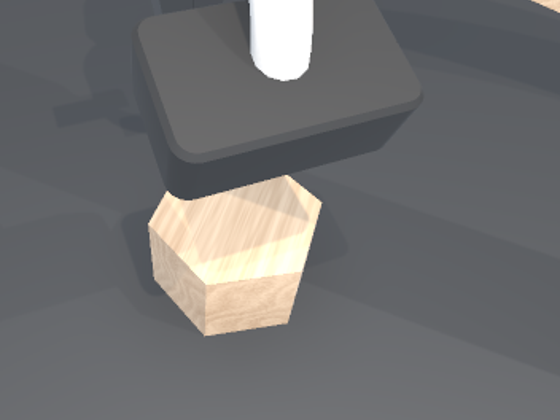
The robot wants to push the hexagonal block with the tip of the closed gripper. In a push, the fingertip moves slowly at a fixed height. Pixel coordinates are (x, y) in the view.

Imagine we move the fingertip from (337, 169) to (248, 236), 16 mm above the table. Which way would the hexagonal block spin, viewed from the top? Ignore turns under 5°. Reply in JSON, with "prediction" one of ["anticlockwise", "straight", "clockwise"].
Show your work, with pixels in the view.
In the view, it goes mostly left.
The center of mass is at (234, 242). Projected to the push's height, it's at (233, 248).
The push's line passes through the center of mass.
Pushing left, through the center of mass, slides it with almost no turn.
Answer: {"prediction": "straight"}
